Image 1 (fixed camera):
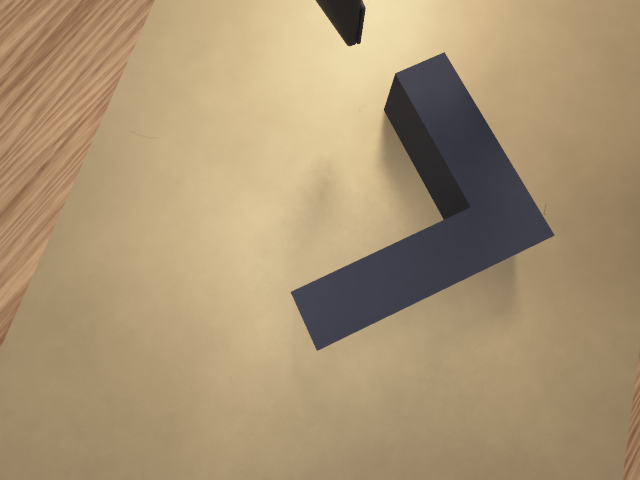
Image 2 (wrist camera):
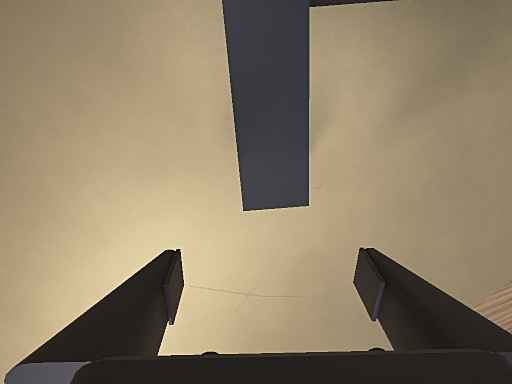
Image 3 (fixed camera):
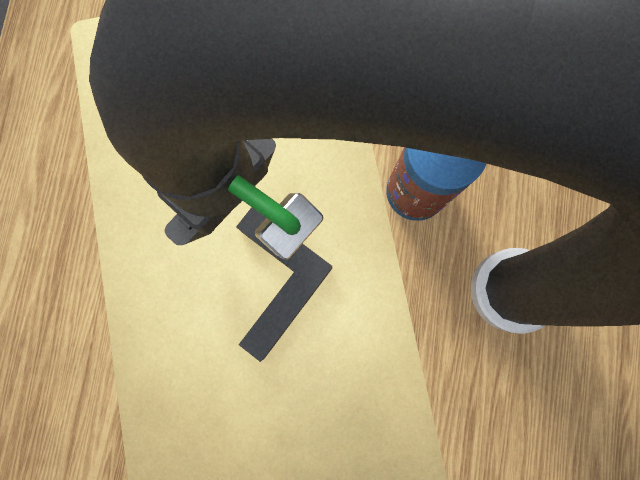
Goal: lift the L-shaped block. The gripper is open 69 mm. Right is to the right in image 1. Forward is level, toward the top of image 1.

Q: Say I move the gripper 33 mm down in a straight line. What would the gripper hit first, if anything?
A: Nothing
